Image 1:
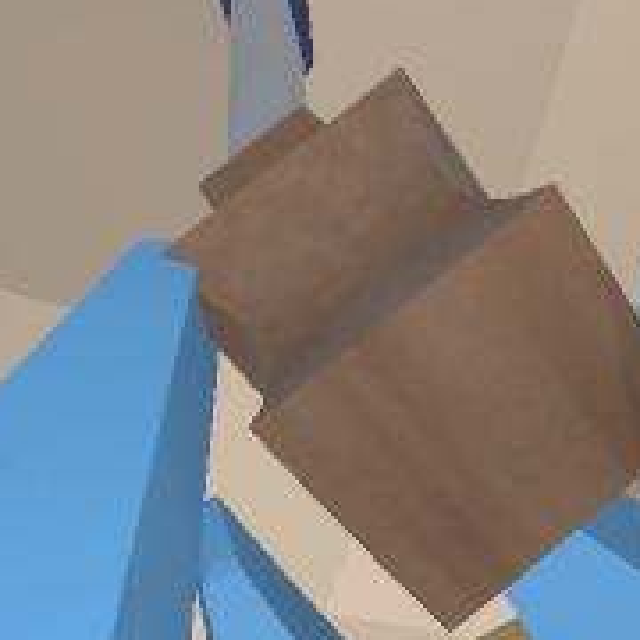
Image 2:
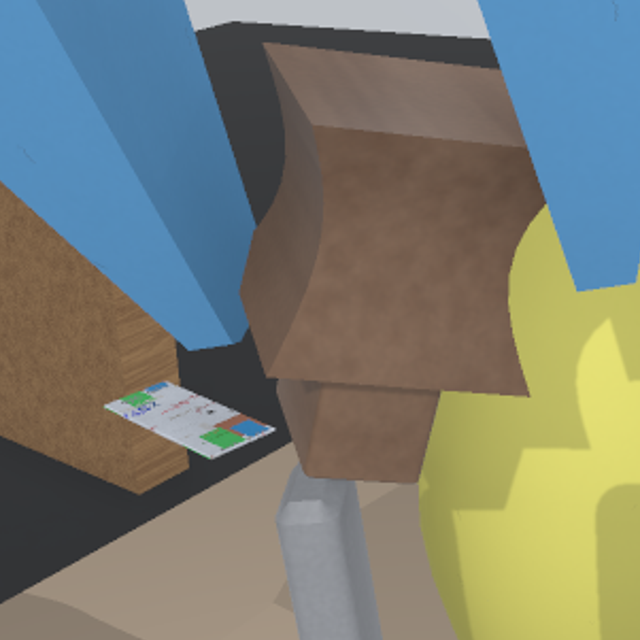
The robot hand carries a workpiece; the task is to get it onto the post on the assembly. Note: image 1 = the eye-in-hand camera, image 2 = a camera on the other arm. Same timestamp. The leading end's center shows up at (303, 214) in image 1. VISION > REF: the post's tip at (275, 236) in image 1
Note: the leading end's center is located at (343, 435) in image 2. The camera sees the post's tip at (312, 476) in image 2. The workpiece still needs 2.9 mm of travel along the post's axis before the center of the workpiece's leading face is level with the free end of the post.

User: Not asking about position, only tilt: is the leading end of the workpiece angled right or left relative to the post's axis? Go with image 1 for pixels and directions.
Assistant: Left
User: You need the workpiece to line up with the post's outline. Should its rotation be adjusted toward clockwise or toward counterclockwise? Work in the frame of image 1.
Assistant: It should be adjusted toward clockwise.
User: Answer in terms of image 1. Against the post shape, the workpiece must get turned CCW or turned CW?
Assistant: CW
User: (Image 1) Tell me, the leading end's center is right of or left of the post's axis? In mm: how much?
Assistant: Right, 2.7 mm
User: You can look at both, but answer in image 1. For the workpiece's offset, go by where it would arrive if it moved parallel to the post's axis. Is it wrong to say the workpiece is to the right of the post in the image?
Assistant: No
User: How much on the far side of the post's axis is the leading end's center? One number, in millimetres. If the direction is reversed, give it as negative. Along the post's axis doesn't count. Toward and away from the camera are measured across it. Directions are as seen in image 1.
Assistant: -4.0
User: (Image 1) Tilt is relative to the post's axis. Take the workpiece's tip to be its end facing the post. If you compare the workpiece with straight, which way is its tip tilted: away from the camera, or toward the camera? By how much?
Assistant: Away from the camera, 4 degrees
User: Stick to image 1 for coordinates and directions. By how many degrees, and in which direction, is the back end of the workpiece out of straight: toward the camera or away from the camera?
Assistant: 4°, toward the camera
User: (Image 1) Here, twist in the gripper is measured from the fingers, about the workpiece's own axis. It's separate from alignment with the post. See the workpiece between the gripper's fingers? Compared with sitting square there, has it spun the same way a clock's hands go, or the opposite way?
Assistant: It has spun the opposite way to a clock's hands, by 31°.
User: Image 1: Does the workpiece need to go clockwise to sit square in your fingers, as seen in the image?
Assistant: Yes
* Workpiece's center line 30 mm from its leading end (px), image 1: (454, 380)
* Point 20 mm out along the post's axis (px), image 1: (281, 364)
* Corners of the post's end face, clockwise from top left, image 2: (304, 455), (335, 453), (320, 499), (288, 502)
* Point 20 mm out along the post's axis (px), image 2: (279, 301)
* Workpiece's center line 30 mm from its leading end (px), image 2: (402, 165)
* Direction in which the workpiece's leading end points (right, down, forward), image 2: [-0.14, 0.87, 0.47]
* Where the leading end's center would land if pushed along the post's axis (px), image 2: (347, 459)
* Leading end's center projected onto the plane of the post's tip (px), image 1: (302, 198)
